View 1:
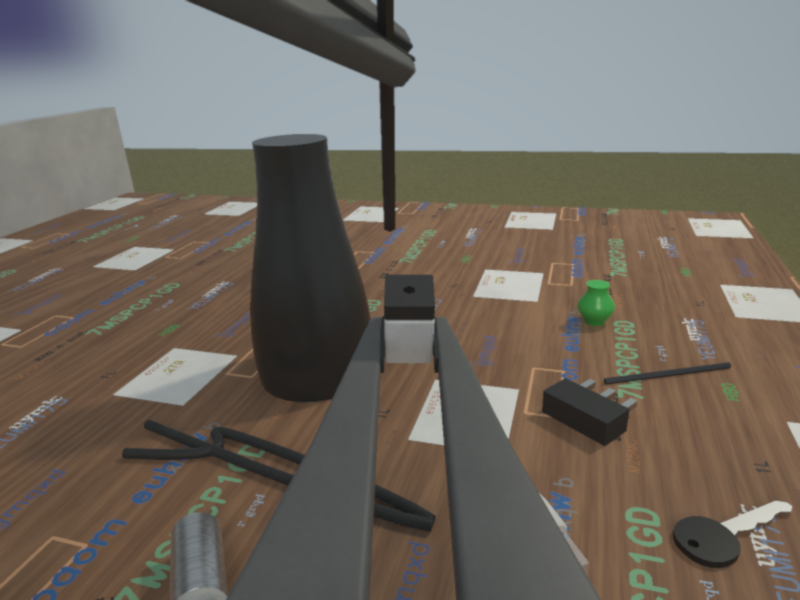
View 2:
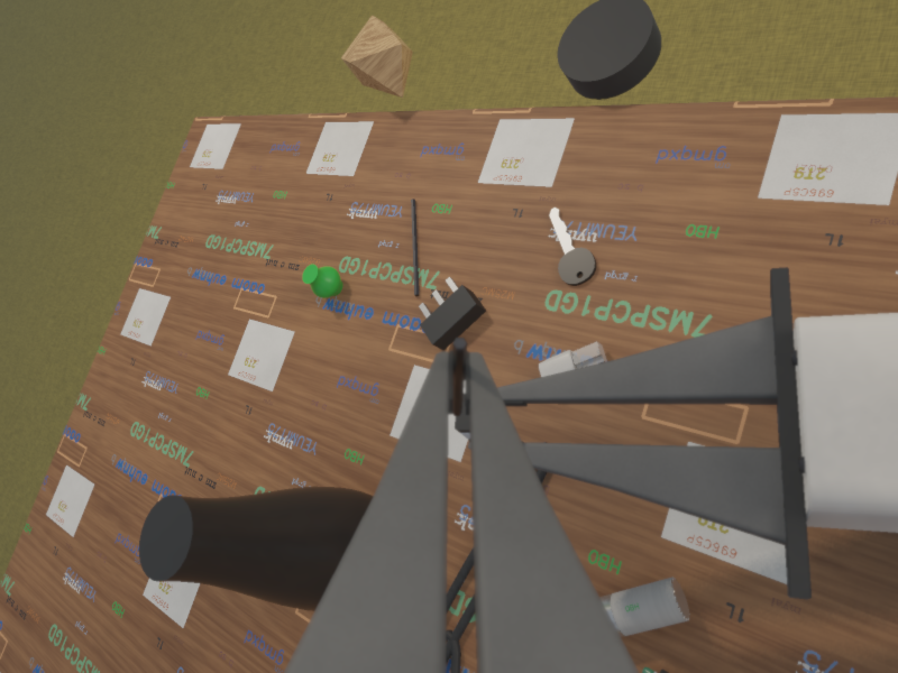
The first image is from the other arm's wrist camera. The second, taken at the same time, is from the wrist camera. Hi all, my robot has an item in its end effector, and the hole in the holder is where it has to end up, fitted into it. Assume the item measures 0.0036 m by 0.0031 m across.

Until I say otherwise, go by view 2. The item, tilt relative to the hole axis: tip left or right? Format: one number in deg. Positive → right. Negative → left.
-17.0

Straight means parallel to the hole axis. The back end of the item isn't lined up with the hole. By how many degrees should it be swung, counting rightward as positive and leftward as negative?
-17.0°

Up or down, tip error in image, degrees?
Up 1.7°

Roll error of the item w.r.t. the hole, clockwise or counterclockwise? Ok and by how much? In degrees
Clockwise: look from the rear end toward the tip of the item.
Hard to tell from this view: somewhere between 2.0° counterclockwise and 32.0° counterclockwise. I'd look again from closer, or from another side.

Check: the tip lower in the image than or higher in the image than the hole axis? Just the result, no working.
Lower
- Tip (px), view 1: (389, 227)
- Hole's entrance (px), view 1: (409, 289)
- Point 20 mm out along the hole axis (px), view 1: (410, 232)
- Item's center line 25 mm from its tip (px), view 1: (388, 157)
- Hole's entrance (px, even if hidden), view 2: (474, 411)
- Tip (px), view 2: (456, 412)
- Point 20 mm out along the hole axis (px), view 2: (460, 398)
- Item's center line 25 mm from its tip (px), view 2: (457, 394)
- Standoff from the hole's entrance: 21.2 mm
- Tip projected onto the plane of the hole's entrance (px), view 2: (472, 425)
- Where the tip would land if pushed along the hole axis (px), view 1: (390, 289)
